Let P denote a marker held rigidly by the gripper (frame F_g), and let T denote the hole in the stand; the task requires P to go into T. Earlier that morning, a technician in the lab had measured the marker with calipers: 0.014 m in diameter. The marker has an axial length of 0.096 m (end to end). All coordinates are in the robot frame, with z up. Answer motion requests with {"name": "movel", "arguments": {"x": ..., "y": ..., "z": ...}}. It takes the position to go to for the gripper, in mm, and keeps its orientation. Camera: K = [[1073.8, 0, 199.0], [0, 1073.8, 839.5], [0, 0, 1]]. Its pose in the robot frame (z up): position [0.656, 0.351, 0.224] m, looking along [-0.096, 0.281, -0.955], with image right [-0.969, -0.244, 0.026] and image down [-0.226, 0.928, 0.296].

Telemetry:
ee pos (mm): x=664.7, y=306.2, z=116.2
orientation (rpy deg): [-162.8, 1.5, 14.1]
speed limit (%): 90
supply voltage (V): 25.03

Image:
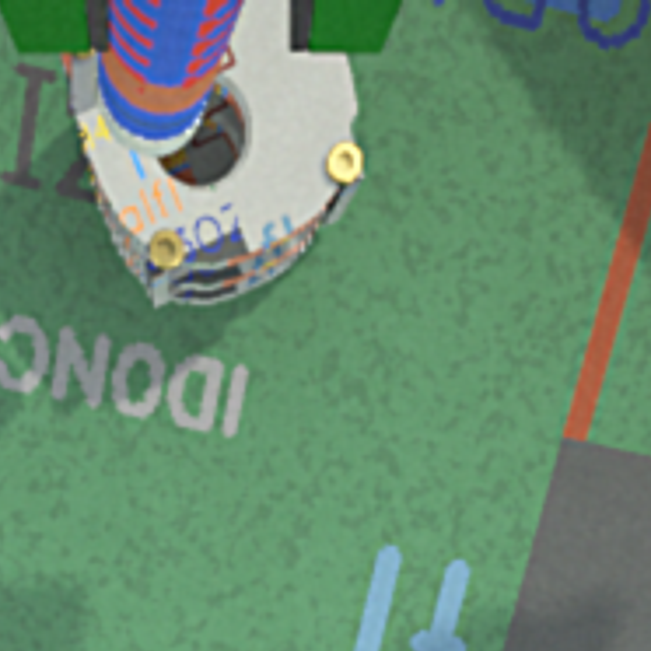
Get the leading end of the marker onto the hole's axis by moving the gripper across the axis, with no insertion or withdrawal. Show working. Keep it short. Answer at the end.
Now at x=664.7, y=306.2, z=116.2
Move by x=-5.9, y=-4.8, z=0.0
x: 664.7 - 5.9 = 658.8
y: 306.2 - 4.8 = 301.4
z: 116.2 + 0.0 = 116.2
=> {"name": "movel", "arguments": {"x": 658.8, "y": 301.4, "z": 116.2}}
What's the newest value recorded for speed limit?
90%
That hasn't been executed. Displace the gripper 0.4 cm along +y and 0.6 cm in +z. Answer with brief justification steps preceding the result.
Now at x=664.7, y=306.2, z=116.2
Move by x=0.0, y=4.0, z=6.0
x: 664.7 + 0.0 = 664.7
y: 306.2 + 4.0 = 310.2
z: 116.2 + 6.0 = 122.2
=> {"name": "movel", "arguments": {"x": 664.7, "y": 310.2, "z": 122.2}}
